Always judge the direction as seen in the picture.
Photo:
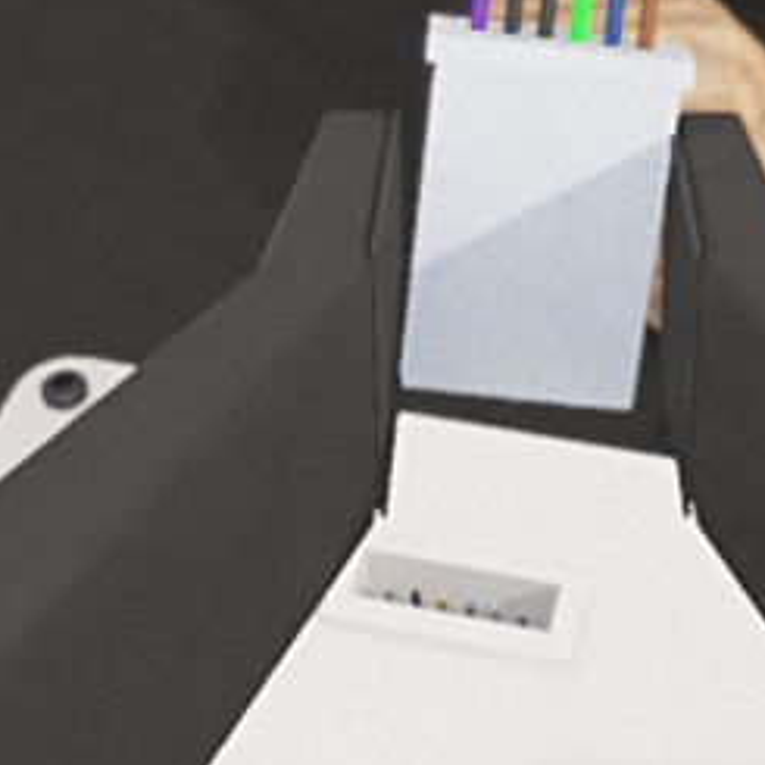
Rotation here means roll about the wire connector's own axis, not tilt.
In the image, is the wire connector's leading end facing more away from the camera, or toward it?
Away

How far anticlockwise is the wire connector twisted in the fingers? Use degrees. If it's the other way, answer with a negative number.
2
